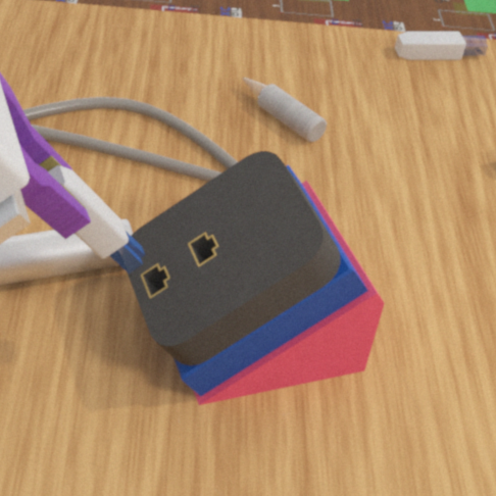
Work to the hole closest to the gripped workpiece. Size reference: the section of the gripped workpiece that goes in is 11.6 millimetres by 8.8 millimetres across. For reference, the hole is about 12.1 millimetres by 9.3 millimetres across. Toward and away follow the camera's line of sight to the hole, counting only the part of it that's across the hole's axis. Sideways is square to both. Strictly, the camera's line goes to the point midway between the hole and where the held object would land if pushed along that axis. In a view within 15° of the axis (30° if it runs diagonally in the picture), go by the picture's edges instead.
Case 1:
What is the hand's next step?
It's lined up and straight, so slide it straight in.
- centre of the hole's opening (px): [154, 280]
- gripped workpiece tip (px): [132, 259]
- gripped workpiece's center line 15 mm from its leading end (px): [111, 238]
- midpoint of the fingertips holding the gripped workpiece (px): [68, 202]
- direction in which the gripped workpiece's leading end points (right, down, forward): [0.49, 0.55, 0.68]
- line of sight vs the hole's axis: 44°
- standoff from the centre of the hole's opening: 16.9 mm
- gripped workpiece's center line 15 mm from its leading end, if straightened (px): [111, 238]
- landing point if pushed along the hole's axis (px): [154, 280]
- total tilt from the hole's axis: 0°
